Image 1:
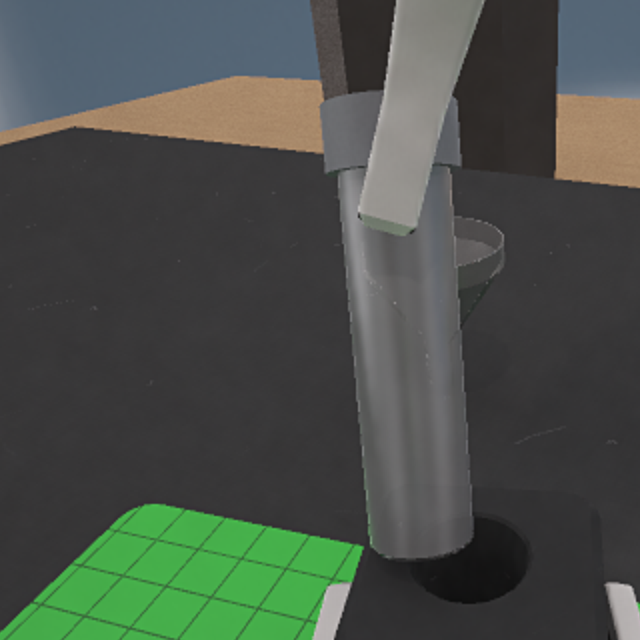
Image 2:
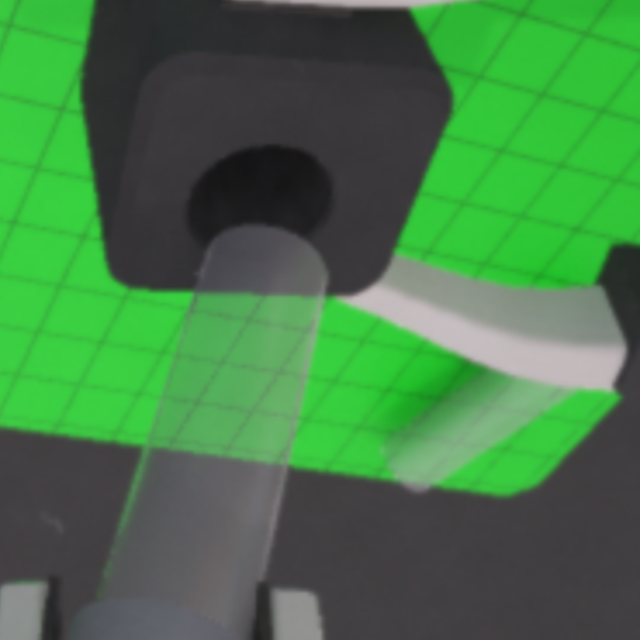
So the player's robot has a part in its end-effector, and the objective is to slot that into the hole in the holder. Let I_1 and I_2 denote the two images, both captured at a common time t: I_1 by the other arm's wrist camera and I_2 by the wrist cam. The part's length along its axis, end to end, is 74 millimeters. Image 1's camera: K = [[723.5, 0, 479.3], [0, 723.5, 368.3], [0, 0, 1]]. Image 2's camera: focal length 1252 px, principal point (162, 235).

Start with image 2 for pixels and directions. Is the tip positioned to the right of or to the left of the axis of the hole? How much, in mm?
left, 2 mm

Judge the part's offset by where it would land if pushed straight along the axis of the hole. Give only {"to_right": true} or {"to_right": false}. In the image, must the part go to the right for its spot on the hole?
{"to_right": true}

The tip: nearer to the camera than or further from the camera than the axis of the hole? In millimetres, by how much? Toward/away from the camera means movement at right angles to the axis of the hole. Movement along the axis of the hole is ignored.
further, 8 mm

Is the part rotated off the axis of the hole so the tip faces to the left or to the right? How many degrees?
right, 21 deg

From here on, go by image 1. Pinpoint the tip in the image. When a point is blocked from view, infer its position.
(422, 541)

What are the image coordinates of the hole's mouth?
(470, 554)

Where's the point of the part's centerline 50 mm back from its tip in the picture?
(400, 257)

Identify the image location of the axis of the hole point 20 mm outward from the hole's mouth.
(467, 468)

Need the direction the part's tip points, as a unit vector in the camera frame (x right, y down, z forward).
[0.06, 0.98, 0.17]

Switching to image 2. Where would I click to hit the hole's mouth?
(261, 205)

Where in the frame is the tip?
(266, 266)

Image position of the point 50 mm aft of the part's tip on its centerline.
(191, 549)

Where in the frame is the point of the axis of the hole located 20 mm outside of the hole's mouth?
(290, 301)

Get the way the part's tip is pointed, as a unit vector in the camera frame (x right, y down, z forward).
[0.24, -0.67, 0.71]

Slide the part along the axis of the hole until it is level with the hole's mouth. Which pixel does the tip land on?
(261, 246)

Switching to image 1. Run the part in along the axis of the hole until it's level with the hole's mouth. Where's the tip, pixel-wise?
(423, 559)

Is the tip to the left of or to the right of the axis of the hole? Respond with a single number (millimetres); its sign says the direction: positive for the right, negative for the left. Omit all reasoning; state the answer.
-8

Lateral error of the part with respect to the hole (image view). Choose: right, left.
Left
